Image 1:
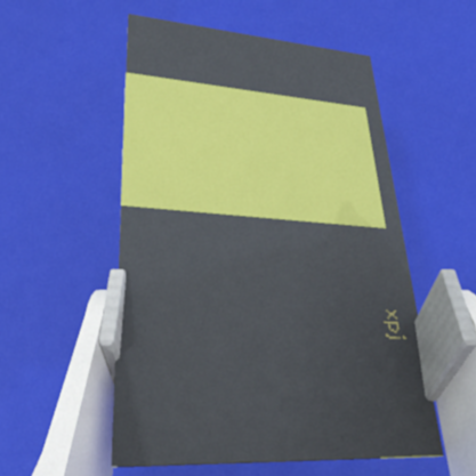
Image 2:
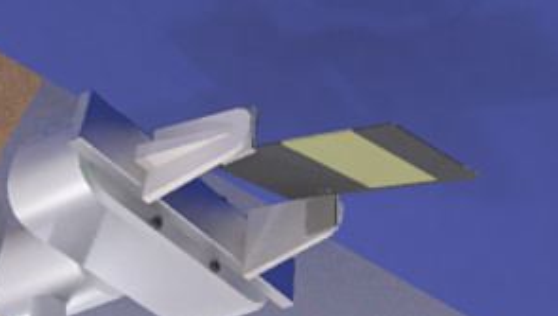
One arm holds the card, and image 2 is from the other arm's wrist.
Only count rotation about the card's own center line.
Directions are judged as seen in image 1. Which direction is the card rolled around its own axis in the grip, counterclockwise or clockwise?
clockwise
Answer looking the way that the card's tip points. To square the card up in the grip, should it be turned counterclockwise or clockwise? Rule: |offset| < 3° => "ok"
counterclockwise
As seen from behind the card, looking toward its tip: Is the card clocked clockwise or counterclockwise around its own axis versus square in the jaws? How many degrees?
14° clockwise
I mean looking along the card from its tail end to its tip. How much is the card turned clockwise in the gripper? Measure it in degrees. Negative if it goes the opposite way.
14
